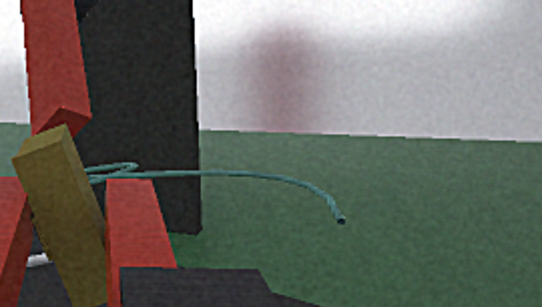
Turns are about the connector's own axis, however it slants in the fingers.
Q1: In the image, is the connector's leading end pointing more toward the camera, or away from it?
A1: away
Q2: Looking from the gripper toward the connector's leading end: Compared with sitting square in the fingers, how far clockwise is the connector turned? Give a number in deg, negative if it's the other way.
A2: -22
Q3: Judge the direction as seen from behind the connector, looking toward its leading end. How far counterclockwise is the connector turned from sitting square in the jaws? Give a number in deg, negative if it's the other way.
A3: 22
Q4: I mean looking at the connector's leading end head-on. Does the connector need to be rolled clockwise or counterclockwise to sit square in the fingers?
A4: counterclockwise
